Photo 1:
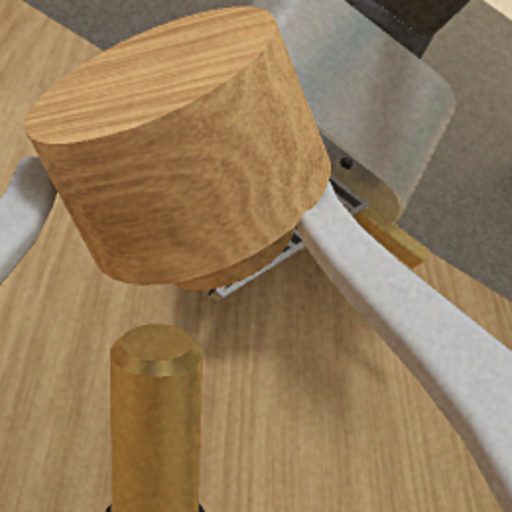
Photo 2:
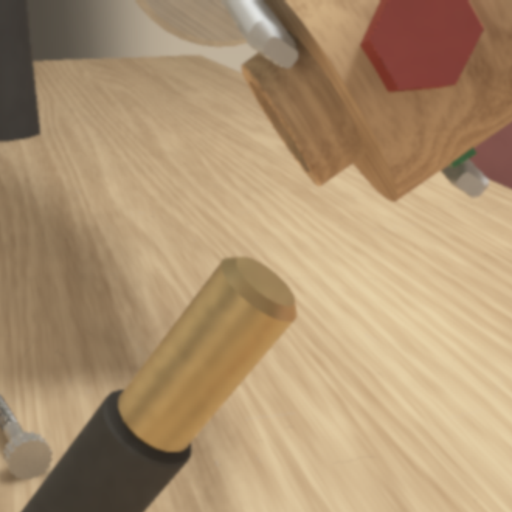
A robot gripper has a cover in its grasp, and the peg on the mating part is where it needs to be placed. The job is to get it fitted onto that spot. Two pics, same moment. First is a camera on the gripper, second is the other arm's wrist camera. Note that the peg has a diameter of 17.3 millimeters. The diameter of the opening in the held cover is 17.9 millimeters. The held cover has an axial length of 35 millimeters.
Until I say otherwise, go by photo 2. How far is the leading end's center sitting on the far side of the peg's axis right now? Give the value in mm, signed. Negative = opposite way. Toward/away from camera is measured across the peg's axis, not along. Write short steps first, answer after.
Photo 2: leading end at [280, 127], peg at [266, 280]
Photo 1: leading end at [229, 246], peg at [156, 341]
Let g be the gap along the axis, d the offset away from photo 2's camera, and s the offset to the right in photo 2
s ≈ -14.2 mm
In photo 2 it looks 21.3 mm out along the axis: 0.94 g + 0.34 d + 0.02 s = 21.3
In photo 1 it looks 15.9 mm out along the axis: 0.86 g - 0.44 d + 0.25 s = 15.9
Solving: g = 22.8 mm, d = 0.4 mm
=> 0.4
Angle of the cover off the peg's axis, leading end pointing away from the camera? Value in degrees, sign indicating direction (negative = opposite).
-17
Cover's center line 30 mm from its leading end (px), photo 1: [160, 95]
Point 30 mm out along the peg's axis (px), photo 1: [158, 190]
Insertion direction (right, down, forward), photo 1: [-0.02, 0.95, 0.31]
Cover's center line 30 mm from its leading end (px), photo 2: [433, 16]
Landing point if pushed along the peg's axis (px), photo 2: [204, 231]
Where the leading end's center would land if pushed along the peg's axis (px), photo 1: [224, 363]
